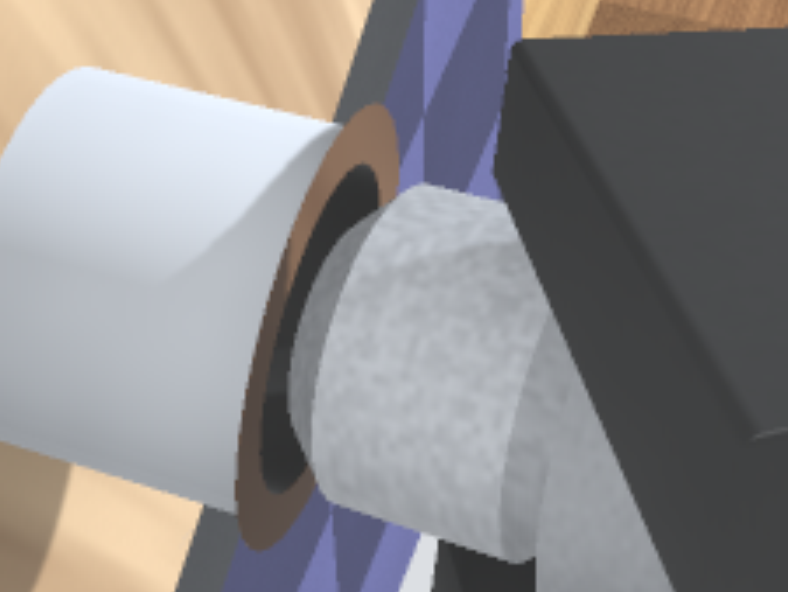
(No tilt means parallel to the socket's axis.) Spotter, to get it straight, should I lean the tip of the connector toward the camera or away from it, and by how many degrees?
Toward the camera, 8°
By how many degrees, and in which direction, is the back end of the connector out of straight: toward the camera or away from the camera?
8°, toward the camera
